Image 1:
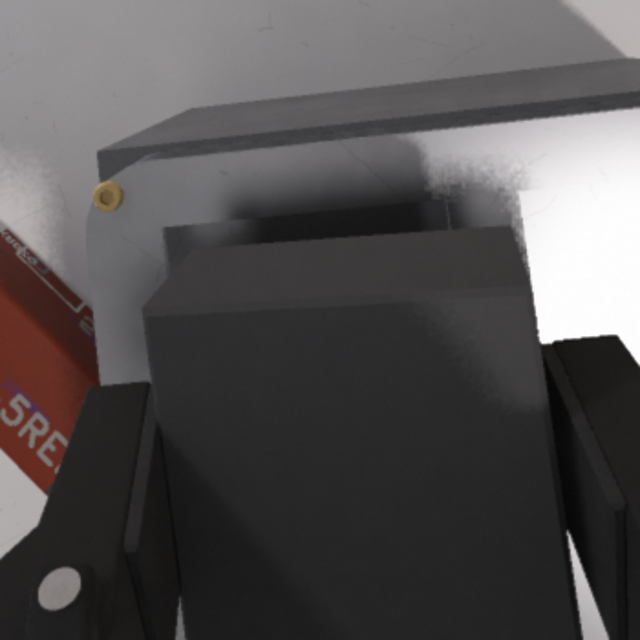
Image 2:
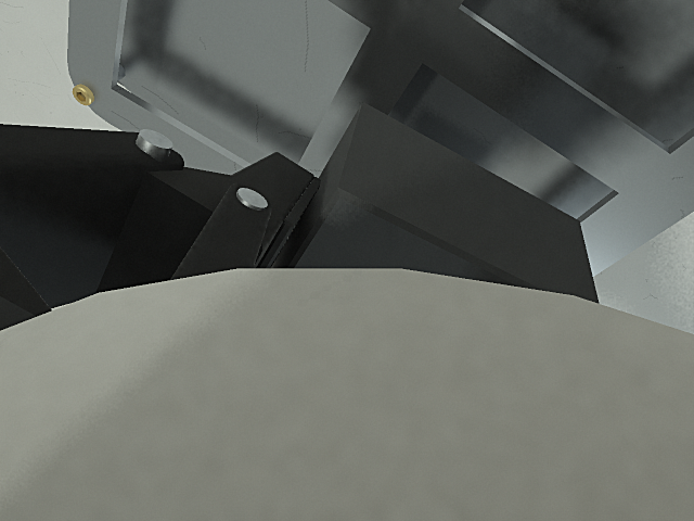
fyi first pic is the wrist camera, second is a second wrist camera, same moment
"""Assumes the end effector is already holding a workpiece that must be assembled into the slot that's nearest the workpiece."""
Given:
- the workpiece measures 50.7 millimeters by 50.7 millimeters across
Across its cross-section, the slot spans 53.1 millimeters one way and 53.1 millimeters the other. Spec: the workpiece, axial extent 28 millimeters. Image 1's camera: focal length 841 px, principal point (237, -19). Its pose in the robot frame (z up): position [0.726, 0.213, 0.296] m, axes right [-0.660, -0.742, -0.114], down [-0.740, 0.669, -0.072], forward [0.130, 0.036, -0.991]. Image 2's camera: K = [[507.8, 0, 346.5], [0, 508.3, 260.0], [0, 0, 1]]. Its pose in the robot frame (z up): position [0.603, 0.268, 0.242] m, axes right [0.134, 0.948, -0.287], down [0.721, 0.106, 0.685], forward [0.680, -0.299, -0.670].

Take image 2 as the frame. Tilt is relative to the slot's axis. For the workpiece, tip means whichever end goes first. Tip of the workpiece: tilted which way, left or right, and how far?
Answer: 7° to the left

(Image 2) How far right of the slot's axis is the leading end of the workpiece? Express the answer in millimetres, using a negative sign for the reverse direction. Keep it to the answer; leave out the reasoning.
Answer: -7.9

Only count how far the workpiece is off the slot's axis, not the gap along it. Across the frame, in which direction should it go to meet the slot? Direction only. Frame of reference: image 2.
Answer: right

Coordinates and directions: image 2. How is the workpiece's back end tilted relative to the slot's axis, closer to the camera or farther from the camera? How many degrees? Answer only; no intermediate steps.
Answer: 1 degree closer

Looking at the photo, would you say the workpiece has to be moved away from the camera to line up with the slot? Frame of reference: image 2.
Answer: Yes

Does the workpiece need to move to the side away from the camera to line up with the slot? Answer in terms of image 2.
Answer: Yes
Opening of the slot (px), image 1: (320, 360)
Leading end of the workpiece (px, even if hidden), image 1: (368, 394)
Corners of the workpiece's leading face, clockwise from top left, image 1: (200, 252), (504, 229), (551, 551), (240, 549)
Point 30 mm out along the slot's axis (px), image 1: (316, 436)
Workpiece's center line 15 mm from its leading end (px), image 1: (361, 445)
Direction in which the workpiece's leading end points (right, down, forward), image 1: [0.22, 0.00, 0.98]
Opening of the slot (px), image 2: (453, 205)
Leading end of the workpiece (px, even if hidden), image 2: (409, 240)
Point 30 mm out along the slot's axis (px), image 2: (432, 289)
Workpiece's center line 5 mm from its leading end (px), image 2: (407, 255)
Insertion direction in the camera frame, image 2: [0.29, -0.68, 0.67]
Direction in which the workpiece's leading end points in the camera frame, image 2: [0.16, -0.70, 0.69]
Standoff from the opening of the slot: 19.1 mm
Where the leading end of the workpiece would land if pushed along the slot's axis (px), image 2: (424, 190)
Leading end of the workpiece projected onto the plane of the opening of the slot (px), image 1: (363, 351)
